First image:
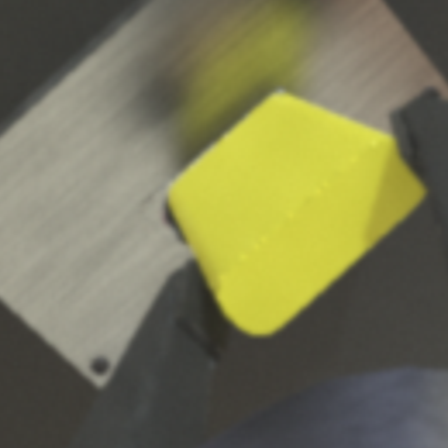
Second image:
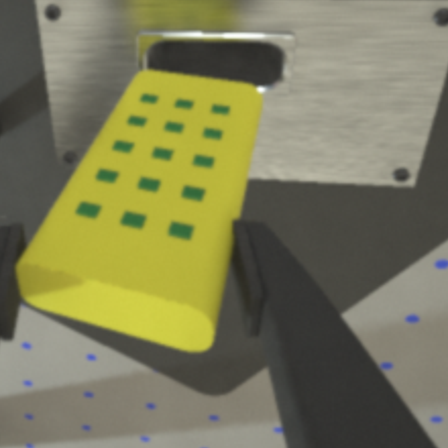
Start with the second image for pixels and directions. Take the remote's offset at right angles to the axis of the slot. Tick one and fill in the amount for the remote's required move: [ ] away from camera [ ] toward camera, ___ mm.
Toward camera, 6.1 mm

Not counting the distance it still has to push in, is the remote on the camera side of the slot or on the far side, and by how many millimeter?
On the far side, 6.1 mm.

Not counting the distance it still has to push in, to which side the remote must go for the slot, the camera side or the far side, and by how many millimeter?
To the camera side, 6.1 mm.

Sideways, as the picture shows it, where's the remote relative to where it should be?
Too far left

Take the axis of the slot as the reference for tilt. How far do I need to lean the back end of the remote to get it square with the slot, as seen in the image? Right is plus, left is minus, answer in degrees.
11°
